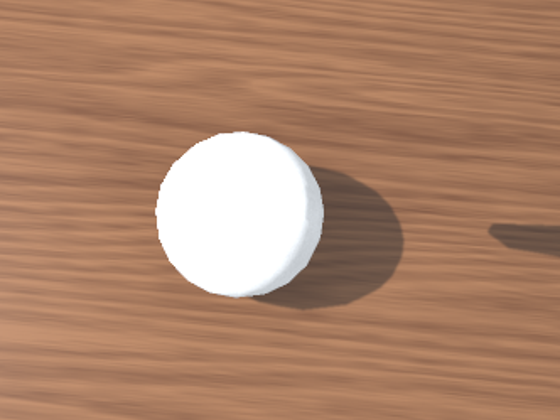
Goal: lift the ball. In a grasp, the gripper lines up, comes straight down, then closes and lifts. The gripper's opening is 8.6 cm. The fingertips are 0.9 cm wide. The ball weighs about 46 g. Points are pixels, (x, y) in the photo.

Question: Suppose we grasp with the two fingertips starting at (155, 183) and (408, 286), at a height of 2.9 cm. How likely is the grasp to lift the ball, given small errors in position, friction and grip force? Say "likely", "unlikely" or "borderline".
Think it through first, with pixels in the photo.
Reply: Way in: clear.
The fingers overlap it by 2.4 cm from their tips.
Width at the pads: 5.2 cm
Once gripped, the pads press on it about 10° from head-on.
Weight: about 46 g
Center of mass: (238, 215), 0.1 cm horizontally from the middle of where it's gripped
The pads can hold that.
Answer: likely
